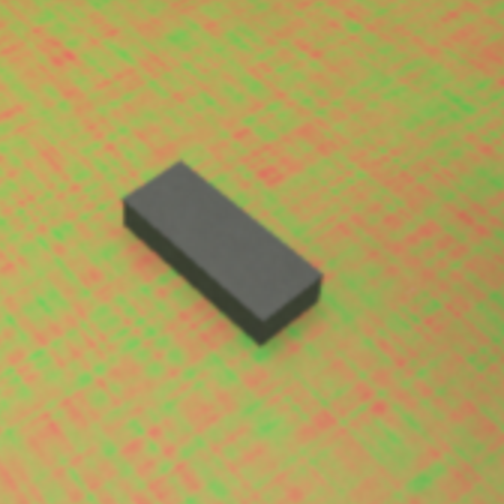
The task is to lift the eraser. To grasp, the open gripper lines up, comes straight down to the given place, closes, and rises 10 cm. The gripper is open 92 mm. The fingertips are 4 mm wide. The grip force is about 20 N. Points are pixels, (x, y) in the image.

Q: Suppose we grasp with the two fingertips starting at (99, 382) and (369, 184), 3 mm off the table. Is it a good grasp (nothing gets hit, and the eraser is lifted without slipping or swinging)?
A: Yes
